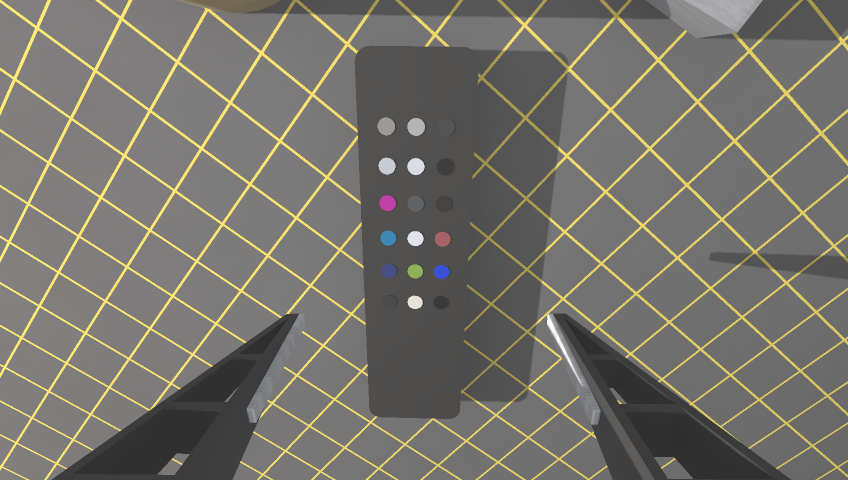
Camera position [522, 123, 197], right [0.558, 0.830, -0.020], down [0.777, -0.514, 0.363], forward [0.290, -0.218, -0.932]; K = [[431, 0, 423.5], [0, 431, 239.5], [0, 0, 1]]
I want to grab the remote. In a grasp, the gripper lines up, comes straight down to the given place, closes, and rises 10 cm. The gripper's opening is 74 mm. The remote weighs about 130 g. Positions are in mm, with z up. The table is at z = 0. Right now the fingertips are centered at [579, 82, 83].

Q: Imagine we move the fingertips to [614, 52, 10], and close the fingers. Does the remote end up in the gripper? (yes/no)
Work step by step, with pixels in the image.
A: Open fingertips: [343, 320] and [491, 320]
Their height above the table: 10 mm
Way in: clear.
The fingers overlap it by 9 mm from their tips.
Width at the pads: 46 mm
Once gripped, the pads press on it head-on.
Weight: about 130 g
Center of mass: [416, 254], 35 mm horizontally from the middle of where it's gripped
The pads can hold that.
Answer: yes

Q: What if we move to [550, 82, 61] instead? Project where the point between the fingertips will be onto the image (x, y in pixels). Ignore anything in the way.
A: [377, 220]

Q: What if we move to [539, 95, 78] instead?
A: [385, 184]

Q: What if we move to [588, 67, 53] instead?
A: [408, 310]
